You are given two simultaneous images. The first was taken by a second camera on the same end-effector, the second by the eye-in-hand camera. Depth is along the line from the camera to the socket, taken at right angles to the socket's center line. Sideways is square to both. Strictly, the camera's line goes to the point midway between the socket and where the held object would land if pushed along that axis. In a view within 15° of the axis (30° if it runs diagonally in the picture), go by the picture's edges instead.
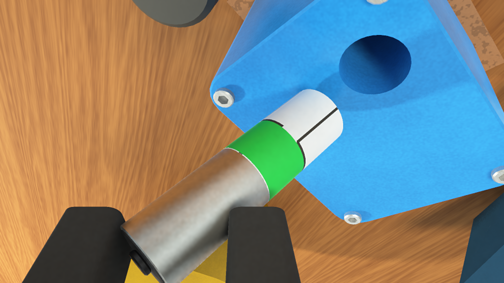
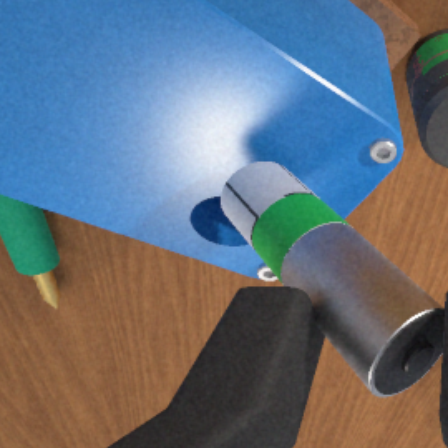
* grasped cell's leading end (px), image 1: [318, 114]
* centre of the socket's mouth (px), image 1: [373, 66]
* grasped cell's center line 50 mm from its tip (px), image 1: [143, 259]
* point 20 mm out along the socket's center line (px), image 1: [376, 124]
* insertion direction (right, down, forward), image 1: [0.22, -0.69, 0.69]
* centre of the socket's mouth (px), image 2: [230, 222]
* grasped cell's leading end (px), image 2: [259, 193]
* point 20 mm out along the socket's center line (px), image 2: [211, 295]
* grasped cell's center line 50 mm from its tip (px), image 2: [414, 354]
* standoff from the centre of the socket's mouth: 5.7 mm
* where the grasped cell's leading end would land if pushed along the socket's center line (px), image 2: [262, 175]
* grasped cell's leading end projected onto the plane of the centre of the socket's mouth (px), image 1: [320, 100]

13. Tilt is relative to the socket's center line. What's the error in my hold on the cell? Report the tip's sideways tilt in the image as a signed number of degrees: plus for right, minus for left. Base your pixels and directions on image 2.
-26°

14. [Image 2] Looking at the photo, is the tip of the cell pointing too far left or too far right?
It's pointing too far left.

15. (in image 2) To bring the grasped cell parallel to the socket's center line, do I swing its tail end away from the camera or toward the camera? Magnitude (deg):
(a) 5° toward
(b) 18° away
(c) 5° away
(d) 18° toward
b

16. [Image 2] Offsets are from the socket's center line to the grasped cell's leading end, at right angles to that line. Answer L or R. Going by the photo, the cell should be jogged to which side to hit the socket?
L

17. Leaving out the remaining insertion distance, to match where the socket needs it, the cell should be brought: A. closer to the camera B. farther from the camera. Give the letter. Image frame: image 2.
B

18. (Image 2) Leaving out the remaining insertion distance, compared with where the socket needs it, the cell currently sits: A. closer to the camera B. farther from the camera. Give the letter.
A

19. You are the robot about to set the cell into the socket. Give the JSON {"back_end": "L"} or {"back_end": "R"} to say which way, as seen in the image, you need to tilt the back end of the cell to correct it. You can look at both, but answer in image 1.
{"back_end": "R"}

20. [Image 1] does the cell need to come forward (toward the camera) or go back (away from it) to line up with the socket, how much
forward, 9.8 mm

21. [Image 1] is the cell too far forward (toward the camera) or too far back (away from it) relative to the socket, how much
too far back, 9.8 mm
